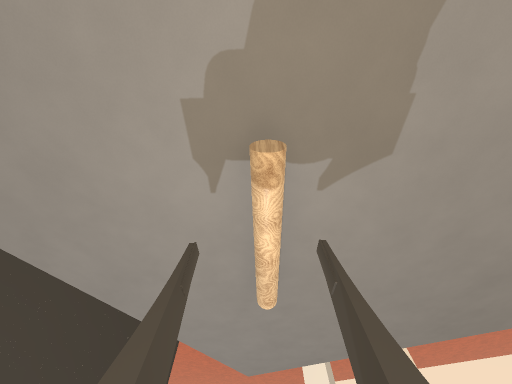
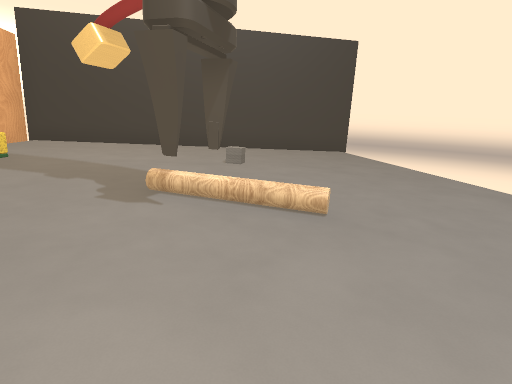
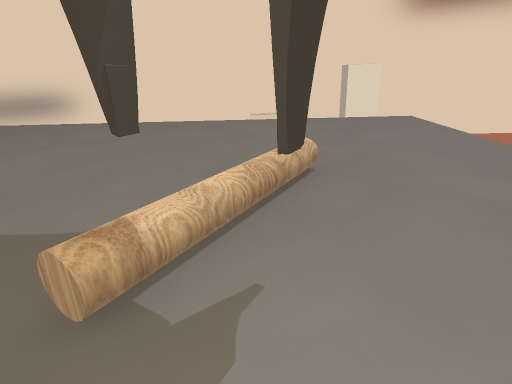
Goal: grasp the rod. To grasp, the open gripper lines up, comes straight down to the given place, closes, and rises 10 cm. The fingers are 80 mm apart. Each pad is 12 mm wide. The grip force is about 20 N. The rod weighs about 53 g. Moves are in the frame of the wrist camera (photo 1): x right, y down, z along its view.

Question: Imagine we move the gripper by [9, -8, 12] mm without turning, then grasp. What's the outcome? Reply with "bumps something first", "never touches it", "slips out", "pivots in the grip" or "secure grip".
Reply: never touches it

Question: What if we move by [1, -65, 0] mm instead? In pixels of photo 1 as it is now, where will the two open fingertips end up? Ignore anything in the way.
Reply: [199, 150] and [319, 147]

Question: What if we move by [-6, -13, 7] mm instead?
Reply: [192, 226] and [305, 224]

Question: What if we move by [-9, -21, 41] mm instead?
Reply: [202, 210] and [292, 208]
